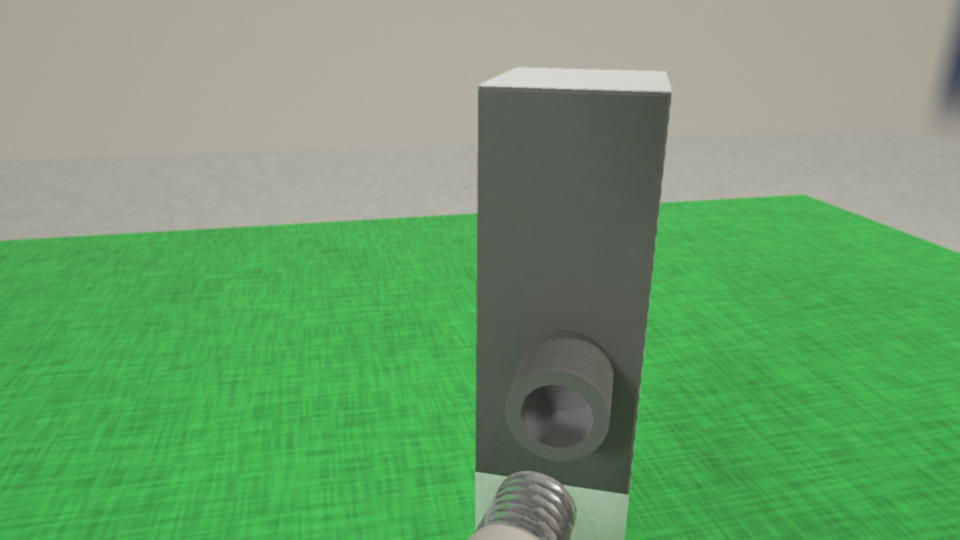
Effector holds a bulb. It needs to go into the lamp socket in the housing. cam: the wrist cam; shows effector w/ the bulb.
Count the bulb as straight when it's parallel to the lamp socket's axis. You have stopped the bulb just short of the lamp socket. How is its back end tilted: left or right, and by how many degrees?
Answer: Left, 8°
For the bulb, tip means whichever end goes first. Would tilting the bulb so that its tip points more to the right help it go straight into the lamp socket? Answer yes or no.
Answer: no
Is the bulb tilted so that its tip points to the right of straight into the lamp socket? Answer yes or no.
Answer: yes
